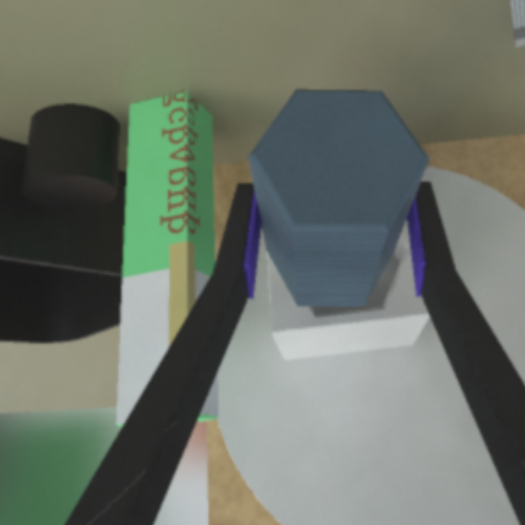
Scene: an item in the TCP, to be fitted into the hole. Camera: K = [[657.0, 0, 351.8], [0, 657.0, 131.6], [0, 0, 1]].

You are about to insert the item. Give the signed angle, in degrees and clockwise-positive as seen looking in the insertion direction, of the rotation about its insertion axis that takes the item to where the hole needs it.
-6°

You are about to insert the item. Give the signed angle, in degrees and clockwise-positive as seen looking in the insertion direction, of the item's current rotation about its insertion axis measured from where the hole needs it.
+6°

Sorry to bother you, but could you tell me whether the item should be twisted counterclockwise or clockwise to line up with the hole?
Counterclockwise

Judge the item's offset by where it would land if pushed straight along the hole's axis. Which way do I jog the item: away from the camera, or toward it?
away

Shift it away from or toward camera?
Away

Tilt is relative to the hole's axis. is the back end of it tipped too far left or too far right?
right

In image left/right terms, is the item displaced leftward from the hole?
Yes
